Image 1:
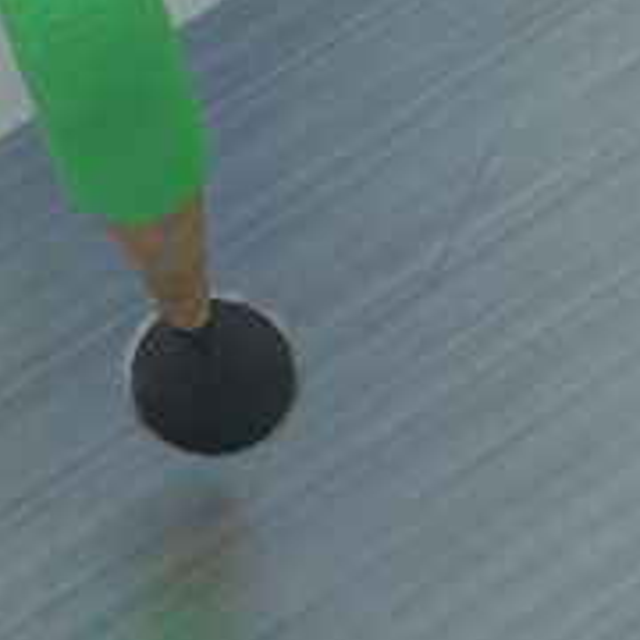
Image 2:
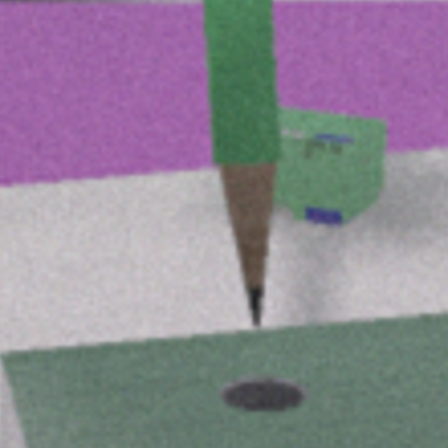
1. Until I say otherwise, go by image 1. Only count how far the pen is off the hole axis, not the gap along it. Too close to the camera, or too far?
Too close.

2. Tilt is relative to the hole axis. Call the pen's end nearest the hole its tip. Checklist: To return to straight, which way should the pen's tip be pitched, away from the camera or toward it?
The tip should be pitched 9.6° away from the camera.

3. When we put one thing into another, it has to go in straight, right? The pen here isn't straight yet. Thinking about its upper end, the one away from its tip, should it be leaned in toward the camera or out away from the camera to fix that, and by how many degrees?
In toward the camera, 9.6 degrees.

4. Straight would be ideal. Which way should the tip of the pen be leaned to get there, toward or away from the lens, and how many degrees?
Away from the lens, 9.6°

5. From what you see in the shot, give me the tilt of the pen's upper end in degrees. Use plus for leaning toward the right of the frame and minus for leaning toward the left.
-6.5°

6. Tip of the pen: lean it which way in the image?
Left
